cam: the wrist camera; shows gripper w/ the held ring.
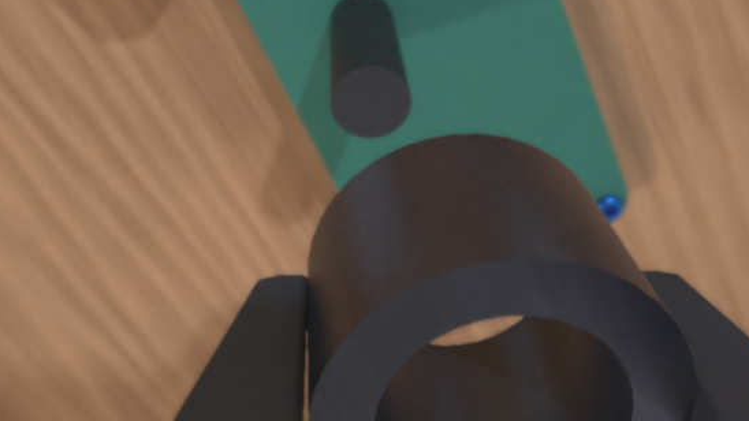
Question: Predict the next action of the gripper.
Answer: Tilt the held ring's tail end 2° left, pivoting on its leading end. Move the held ring 7.0 mm left. Then push it straight on.
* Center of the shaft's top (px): (371, 103)
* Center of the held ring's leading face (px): (456, 265)
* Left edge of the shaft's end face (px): (331, 110)
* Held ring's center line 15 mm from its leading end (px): (492, 381)
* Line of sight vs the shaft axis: 28°
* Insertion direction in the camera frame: [-0.04, -0.37, 0.93]
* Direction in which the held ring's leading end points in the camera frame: [-0.07, -0.33, 0.94]
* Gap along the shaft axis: 42.0 mm
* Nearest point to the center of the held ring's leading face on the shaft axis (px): (392, 292)
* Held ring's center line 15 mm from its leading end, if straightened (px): (486, 386)
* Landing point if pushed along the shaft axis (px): (412, 83)
